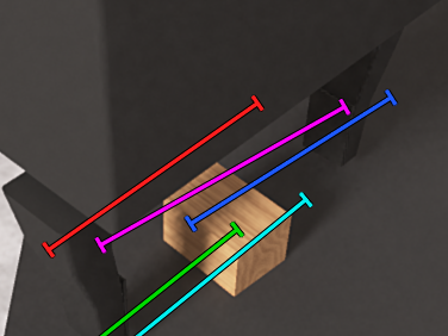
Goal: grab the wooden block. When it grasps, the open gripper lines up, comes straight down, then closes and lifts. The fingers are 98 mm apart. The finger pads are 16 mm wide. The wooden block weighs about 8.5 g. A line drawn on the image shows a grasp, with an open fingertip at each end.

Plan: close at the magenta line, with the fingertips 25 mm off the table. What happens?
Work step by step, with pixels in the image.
Open fingertips: (100, 245) and (344, 106)
Way in: clear.
Between the pads: nothing. They close 5 mm short of it.
Answer: The fingers miss it, and close on air.
